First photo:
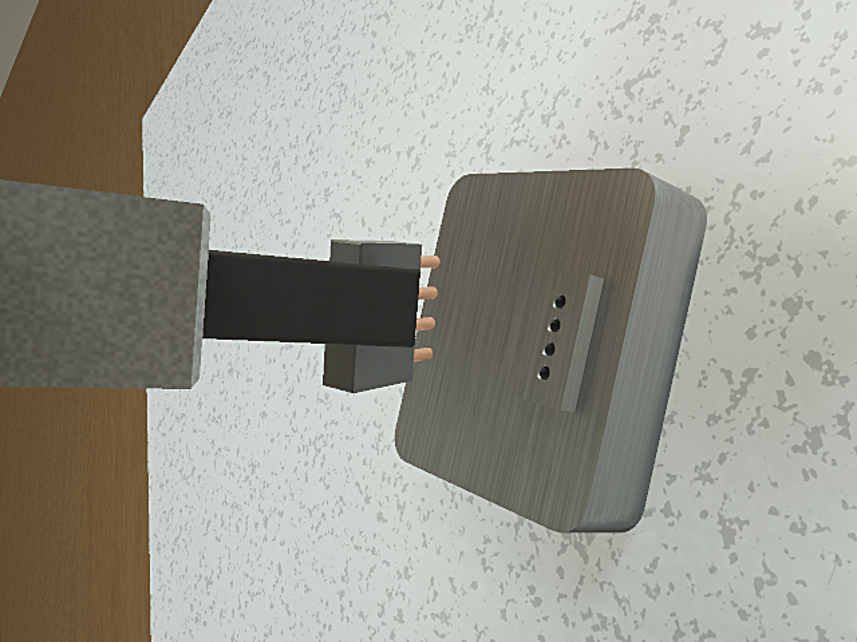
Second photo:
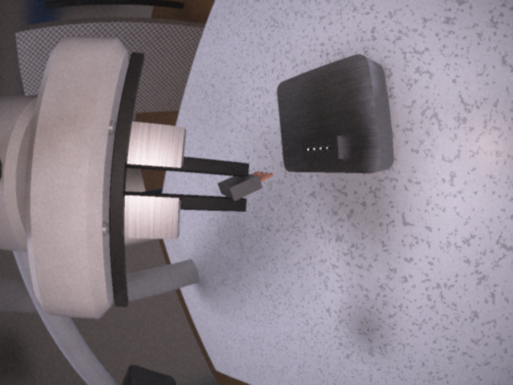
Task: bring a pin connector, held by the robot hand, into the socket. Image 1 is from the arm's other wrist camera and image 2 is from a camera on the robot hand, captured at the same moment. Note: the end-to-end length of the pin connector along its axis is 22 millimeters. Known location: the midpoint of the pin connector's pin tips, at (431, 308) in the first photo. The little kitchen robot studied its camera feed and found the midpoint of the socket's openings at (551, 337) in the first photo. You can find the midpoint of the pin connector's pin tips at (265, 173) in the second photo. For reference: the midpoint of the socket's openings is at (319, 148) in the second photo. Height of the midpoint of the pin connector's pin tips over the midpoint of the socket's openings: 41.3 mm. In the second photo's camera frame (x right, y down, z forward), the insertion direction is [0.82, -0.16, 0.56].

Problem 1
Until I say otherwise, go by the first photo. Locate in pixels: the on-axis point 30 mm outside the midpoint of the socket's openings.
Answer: (444, 311)
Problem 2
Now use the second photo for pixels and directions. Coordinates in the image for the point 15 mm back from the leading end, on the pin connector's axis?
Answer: (238, 185)
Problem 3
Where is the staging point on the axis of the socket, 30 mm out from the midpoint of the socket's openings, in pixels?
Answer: (281, 151)
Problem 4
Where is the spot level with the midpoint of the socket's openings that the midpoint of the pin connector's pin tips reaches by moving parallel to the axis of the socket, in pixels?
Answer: (319, 166)
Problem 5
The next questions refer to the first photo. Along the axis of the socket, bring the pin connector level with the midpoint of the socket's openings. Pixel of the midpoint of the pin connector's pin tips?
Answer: (589, 346)
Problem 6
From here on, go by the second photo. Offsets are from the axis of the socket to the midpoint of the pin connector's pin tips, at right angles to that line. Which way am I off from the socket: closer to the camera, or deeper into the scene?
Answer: Deeper into the scene.
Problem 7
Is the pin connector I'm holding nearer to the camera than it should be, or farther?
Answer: It's farther than it should be.
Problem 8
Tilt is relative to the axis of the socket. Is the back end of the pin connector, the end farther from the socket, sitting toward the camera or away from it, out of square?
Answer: Away from it
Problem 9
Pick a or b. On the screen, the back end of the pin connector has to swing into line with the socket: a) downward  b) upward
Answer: b
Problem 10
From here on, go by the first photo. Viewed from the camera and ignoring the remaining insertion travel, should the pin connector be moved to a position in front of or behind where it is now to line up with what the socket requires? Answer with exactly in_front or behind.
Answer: behind
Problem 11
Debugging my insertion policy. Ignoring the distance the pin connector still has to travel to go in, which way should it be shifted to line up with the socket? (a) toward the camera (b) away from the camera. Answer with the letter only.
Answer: b
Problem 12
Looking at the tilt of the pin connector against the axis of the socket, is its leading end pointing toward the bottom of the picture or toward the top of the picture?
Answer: up
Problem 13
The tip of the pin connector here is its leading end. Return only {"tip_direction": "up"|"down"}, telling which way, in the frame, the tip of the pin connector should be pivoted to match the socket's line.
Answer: {"tip_direction": "down"}
